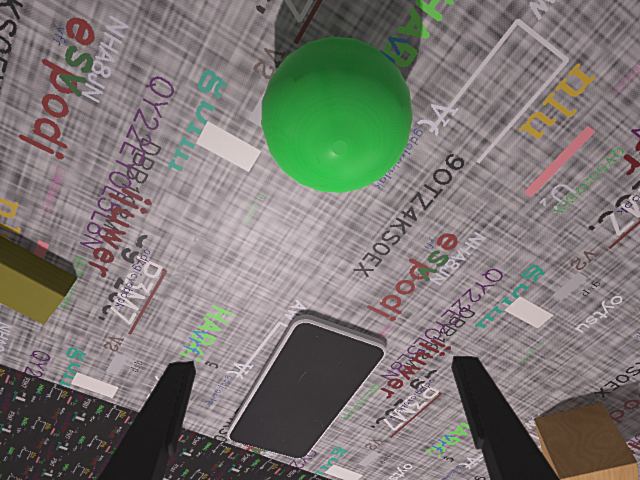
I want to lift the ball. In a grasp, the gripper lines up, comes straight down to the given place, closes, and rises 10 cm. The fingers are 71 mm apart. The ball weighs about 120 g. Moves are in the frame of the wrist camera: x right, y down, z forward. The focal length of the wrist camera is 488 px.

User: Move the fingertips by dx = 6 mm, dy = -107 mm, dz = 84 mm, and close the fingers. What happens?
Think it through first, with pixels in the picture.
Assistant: Open fingertips: (255, 79) and (414, 76)
Their height above the table: 45 mm
Way in: clear.
The fingers overlap it by 22 mm from their tips.
They meet a corner or a slope.
That's too steep for friction to hold.
Answer: It slips out of the fingers as they lift.

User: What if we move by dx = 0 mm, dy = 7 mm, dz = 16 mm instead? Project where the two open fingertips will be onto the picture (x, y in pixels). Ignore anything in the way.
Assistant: (208, 373) and (437, 369)

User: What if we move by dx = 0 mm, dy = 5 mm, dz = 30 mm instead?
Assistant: (217, 357) and (427, 353)

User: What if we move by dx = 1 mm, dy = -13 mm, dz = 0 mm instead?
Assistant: (200, 319) and (457, 314)

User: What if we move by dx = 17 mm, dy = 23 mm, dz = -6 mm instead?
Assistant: (252, 457) and (520, 452)

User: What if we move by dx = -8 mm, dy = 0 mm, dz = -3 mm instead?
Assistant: (163, 368) and (426, 363)

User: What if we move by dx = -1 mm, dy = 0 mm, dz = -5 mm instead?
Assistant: (186, 371) and (453, 365)

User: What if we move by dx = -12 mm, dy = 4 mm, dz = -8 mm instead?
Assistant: (141, 390) and (413, 384)

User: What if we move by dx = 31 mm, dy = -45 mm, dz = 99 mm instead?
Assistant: (313, 219) and (461, 217)
